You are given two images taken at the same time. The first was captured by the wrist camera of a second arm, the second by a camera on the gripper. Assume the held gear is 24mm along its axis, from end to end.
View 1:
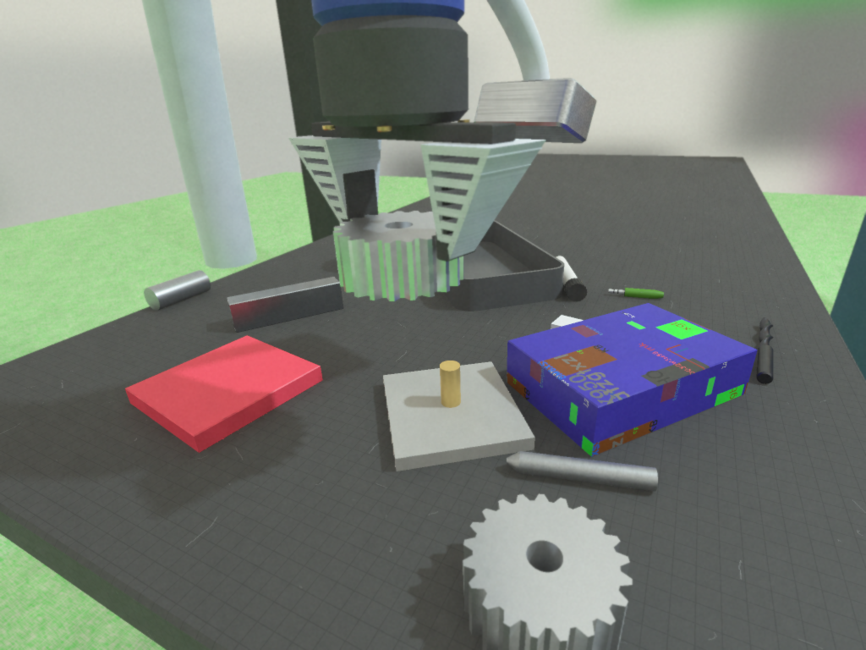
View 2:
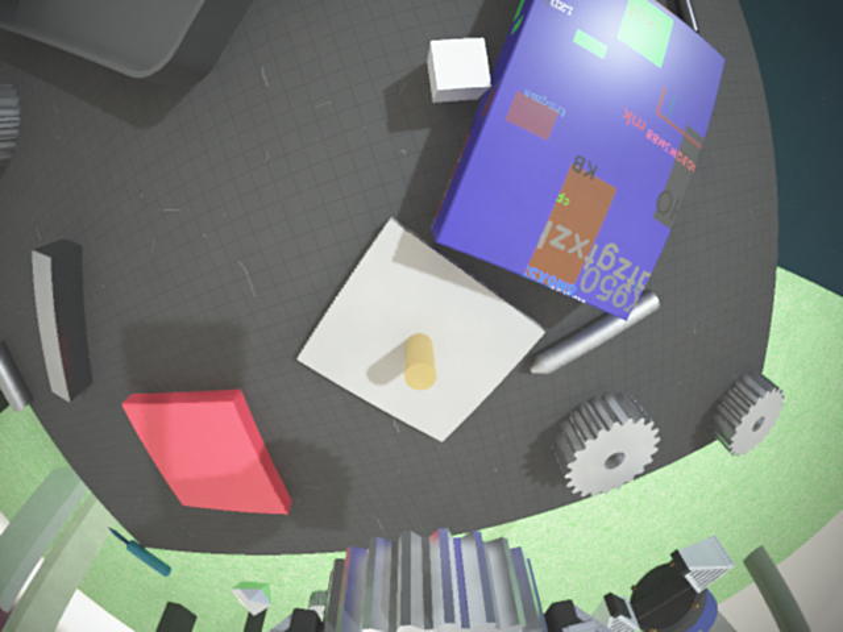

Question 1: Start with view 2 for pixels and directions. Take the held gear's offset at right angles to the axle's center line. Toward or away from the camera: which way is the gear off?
Away from the camera
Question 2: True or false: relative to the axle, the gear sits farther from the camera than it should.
True
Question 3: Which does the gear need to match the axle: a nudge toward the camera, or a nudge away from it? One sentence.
It needs a nudge toward the camera.
